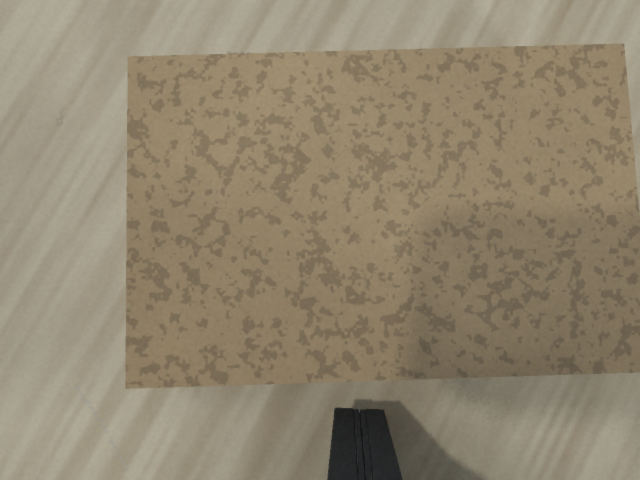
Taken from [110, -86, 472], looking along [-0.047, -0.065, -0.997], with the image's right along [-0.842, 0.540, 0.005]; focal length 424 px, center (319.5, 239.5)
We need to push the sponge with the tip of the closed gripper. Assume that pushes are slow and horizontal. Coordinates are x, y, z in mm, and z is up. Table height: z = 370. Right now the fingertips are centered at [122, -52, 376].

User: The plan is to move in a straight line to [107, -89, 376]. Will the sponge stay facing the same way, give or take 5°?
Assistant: No.

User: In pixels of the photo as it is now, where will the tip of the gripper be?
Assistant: [320, 257]

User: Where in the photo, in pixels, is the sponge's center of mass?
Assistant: [374, 219]
